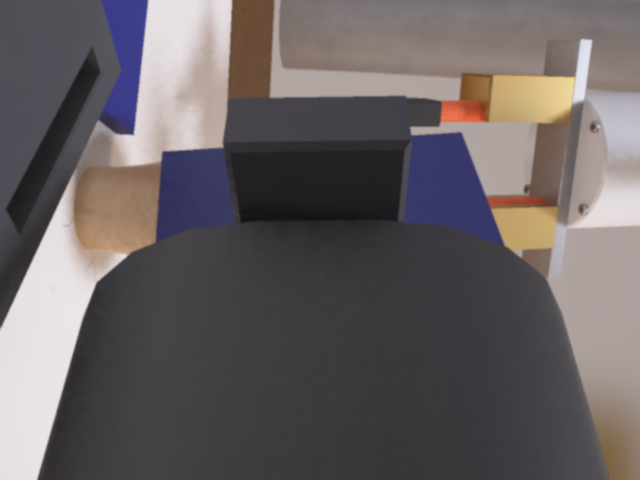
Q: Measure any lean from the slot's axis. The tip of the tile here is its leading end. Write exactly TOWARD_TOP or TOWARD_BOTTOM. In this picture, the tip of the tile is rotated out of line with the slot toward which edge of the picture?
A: TOWARD_BOTTOM

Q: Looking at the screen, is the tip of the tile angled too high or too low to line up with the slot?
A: Too low

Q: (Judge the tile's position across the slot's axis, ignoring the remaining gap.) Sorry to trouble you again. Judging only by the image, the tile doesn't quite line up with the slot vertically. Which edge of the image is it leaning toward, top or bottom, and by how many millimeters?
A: Bottom, 19.9 mm

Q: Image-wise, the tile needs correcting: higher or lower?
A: Higher

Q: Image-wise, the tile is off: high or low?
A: Low

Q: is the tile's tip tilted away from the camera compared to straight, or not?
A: no

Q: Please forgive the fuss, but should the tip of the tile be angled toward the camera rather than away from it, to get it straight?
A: No

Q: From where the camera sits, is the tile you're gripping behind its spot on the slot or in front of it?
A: In front
